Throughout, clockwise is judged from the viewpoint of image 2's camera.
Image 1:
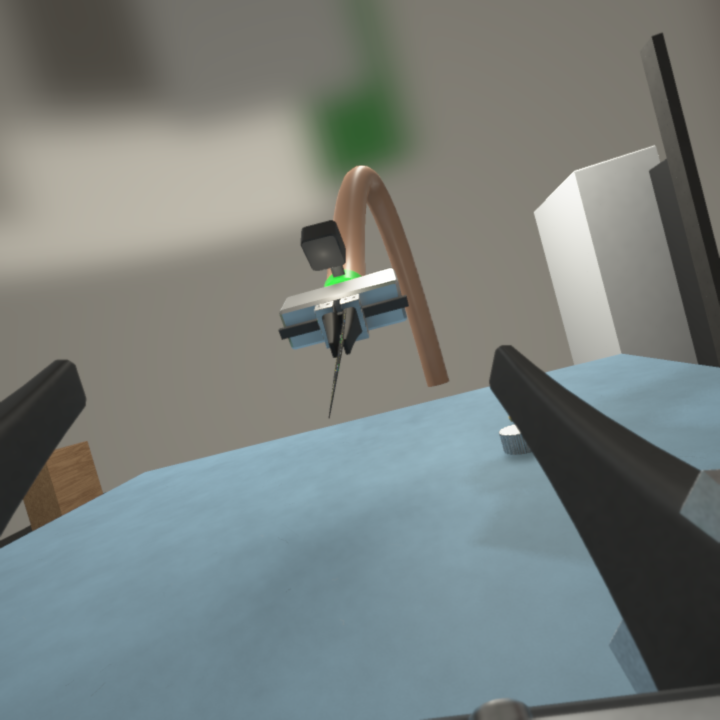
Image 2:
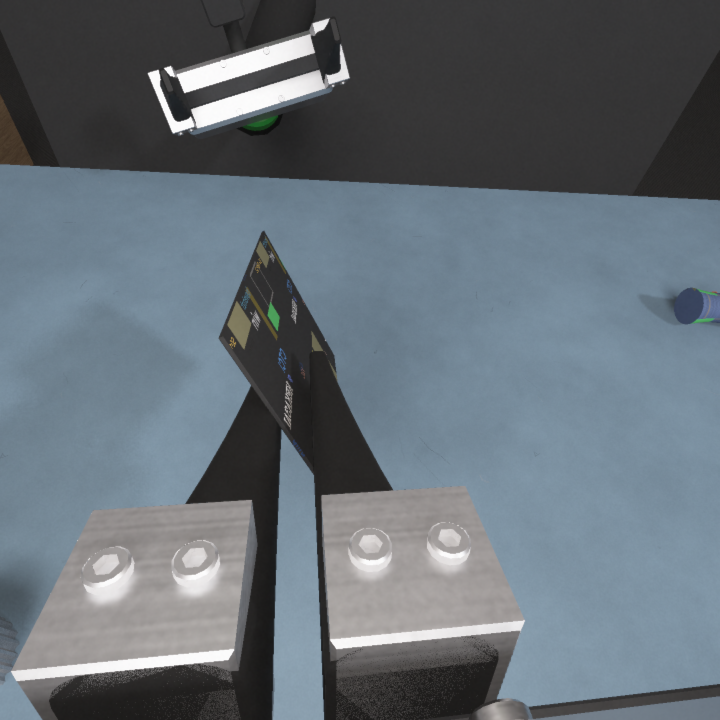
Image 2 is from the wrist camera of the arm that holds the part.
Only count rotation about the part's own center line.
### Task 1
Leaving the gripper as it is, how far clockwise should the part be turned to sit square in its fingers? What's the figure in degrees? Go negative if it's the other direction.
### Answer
26.1

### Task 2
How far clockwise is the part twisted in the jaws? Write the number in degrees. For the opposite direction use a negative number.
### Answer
-26.1
